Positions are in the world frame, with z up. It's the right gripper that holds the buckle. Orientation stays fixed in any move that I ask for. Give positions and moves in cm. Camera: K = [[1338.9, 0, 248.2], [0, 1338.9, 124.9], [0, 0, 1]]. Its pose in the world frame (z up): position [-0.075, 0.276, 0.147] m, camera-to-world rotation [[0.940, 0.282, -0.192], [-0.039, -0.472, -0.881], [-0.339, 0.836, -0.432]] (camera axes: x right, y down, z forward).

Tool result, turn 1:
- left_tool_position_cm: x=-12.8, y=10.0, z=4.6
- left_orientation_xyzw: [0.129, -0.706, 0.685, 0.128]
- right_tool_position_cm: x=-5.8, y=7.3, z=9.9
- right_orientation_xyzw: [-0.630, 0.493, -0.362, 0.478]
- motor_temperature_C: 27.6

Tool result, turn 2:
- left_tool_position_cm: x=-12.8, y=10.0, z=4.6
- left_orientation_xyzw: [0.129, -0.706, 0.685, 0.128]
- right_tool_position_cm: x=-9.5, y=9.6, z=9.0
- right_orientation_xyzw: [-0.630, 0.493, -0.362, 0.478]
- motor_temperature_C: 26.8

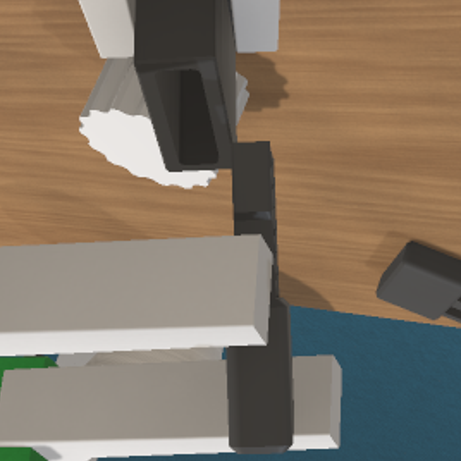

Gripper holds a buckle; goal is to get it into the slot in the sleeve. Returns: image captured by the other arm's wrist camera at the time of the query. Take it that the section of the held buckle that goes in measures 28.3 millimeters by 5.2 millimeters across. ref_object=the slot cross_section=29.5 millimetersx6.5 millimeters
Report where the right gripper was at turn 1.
x=-5.8, y=7.3, z=9.9
